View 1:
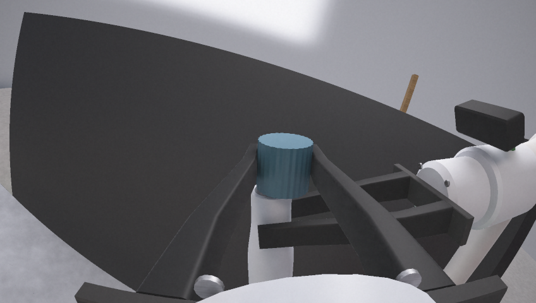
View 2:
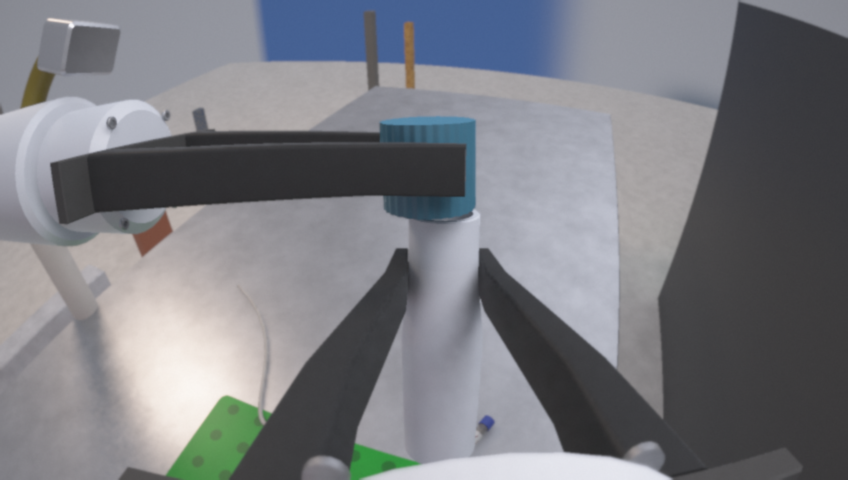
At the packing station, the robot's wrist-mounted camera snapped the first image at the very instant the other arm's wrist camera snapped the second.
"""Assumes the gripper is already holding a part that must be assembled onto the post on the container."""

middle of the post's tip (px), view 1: (271, 189)
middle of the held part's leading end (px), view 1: (282, 186)
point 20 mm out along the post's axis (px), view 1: (271, 158)
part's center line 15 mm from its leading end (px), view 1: (284, 162)
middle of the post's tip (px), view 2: (444, 212)
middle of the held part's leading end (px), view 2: (429, 205)
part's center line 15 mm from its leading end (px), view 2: (428, 160)
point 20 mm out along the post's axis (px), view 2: (444, 155)
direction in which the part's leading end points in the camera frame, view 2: [0.03, 0.94, 0.35]
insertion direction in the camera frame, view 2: [0.00, 0.95, 0.31]
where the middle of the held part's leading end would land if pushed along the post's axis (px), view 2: (429, 217)
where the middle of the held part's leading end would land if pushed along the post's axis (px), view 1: (282, 192)
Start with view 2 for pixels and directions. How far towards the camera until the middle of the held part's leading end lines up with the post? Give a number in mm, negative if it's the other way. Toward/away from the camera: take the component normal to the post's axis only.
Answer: -6
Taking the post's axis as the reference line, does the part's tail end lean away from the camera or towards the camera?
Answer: towards
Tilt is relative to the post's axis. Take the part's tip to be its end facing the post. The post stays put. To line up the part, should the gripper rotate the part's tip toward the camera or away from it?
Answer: Rotate the tip 3° toward the camera.
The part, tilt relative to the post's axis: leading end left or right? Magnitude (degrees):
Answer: 1° right
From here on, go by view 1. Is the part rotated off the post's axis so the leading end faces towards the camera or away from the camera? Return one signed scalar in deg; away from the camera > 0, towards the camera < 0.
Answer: 1
